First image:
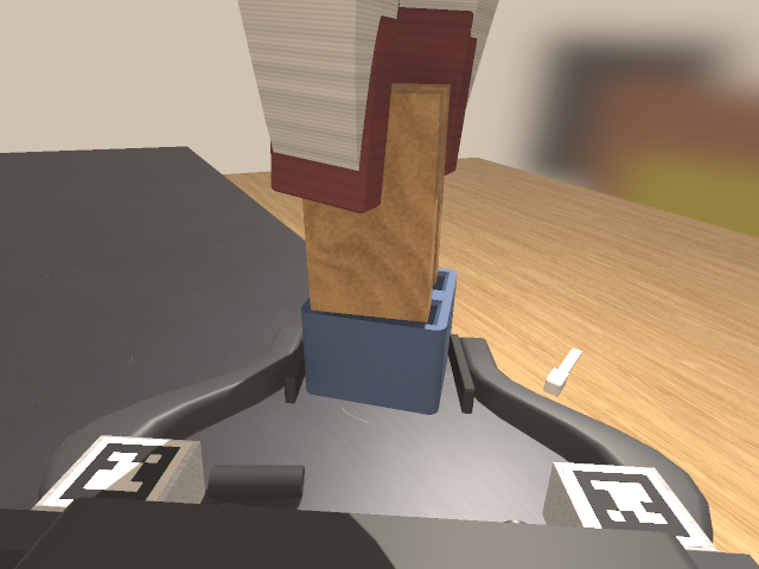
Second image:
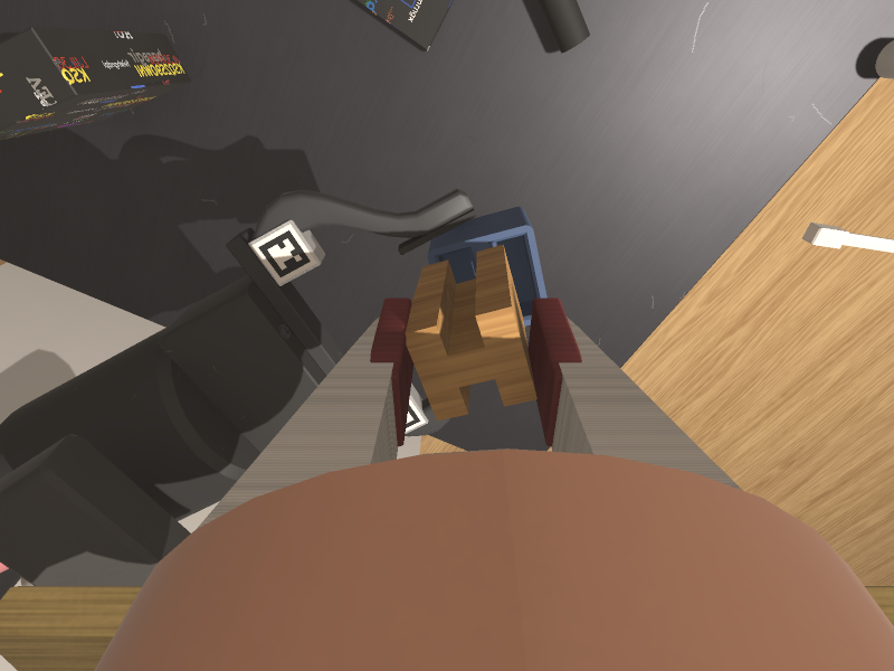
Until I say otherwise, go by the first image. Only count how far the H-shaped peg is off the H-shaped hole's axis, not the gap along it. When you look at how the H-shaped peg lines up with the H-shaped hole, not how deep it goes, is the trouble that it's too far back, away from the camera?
No

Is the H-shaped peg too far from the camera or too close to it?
Too close to the camera, by 5.4 mm.

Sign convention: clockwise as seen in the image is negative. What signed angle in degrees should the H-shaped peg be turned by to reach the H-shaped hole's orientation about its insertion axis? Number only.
-2

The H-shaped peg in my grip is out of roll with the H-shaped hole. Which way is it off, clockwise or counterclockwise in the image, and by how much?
Counterclockwise, by 2°.

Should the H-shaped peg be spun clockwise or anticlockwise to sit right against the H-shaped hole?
clockwise

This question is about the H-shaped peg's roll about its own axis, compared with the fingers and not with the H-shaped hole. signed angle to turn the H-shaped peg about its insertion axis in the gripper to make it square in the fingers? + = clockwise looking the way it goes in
+17°

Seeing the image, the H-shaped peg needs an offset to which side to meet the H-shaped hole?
The right
